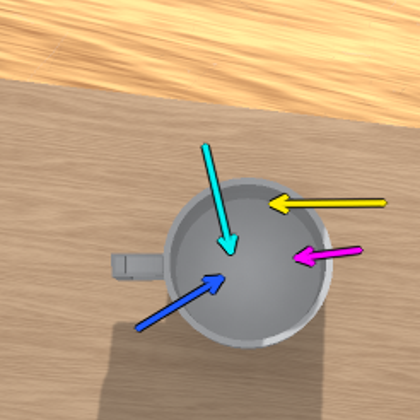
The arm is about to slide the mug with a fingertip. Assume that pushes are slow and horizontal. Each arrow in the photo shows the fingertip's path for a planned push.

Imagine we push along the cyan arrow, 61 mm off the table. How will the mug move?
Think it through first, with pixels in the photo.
The push goes from (205, 146) to (230, 251).
In the photo, it goes mostly down.
The center of mass is at (237, 267).
The push's line passes through the center of mass.
Pushing down, through the center of mass, slides it with almost no turn.
Answer: It slides along with almost no turn.
